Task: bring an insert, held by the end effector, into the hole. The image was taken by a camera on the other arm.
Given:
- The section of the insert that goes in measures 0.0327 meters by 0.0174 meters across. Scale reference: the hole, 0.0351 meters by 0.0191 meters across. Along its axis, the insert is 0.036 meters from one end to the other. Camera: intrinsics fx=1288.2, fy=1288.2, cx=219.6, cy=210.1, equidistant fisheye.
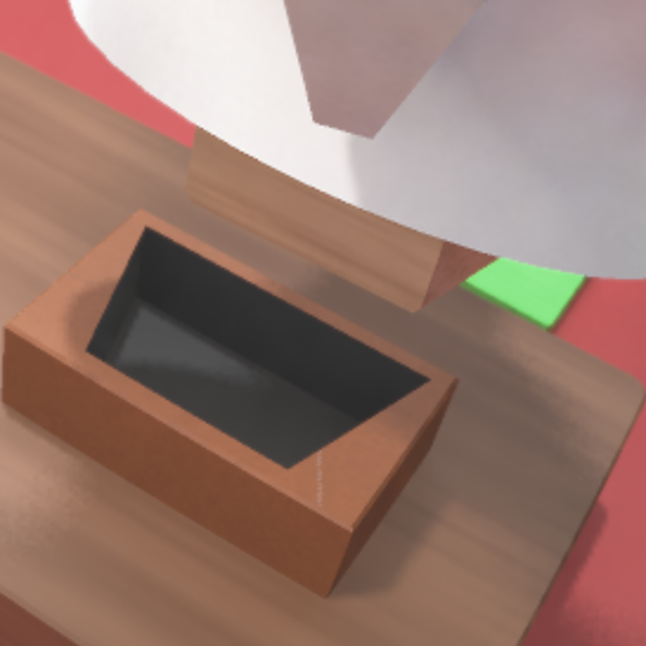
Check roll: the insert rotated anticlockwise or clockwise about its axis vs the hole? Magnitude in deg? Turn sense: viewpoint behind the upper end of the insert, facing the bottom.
1 degree anticlockwise

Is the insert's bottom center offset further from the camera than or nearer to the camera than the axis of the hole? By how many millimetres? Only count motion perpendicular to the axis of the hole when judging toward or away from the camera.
2.4 mm nearer

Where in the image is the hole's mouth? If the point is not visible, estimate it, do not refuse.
[236, 352]

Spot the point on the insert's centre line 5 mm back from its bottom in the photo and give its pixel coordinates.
[356, 159]

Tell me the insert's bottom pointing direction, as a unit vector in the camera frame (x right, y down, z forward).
[-0.14, 0.75, 0.64]

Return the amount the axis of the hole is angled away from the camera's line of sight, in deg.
44

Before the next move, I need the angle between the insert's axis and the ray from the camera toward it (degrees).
51

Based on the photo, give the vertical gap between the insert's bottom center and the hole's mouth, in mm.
23.3

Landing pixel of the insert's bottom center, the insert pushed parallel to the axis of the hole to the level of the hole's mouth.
[294, 385]

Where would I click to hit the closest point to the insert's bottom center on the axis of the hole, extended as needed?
[276, 170]
